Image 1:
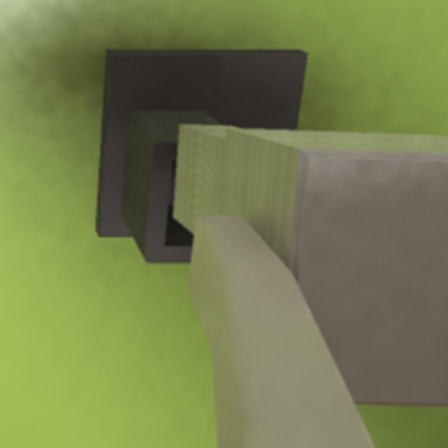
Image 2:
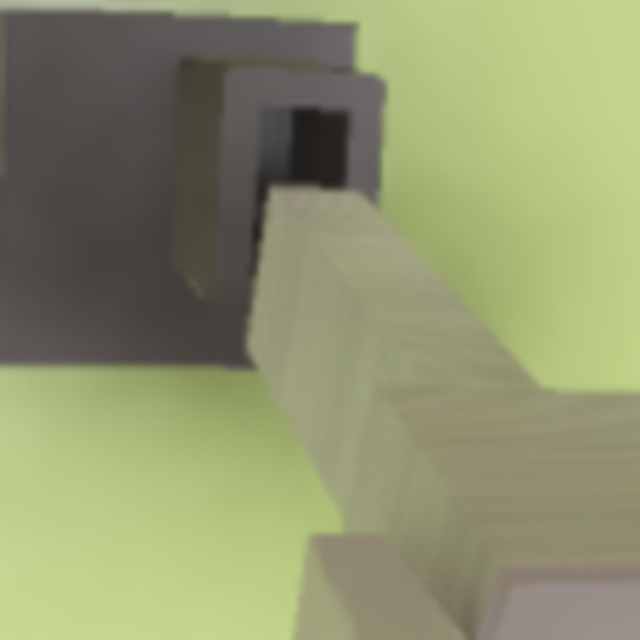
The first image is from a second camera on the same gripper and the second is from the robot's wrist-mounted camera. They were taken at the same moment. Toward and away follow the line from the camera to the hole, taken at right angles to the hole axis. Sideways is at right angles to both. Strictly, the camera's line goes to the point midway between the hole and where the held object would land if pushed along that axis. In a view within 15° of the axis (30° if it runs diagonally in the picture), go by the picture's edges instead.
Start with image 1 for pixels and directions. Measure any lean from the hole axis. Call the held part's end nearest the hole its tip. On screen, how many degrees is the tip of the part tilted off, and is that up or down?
11°, down

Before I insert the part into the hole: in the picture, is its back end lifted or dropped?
Lifted

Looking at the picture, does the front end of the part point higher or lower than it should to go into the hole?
lower

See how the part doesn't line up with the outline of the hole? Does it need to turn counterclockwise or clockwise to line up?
counterclockwise

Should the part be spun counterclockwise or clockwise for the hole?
Counterclockwise

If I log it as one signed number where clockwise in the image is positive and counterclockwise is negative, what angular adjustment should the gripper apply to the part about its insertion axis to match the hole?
-2°

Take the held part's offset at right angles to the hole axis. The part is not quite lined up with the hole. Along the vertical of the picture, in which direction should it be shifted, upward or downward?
Downward
